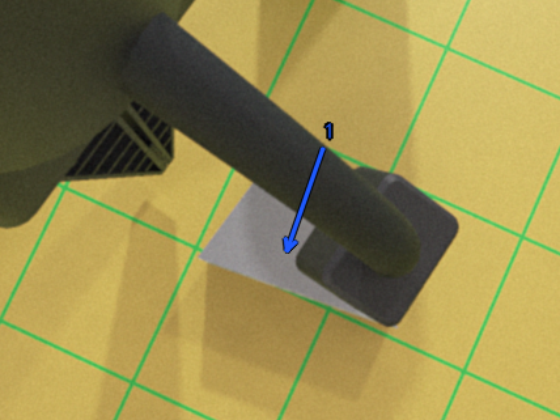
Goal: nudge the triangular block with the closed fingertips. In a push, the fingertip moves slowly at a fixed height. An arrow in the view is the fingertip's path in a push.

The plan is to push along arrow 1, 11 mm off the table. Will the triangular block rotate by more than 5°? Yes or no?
Yes
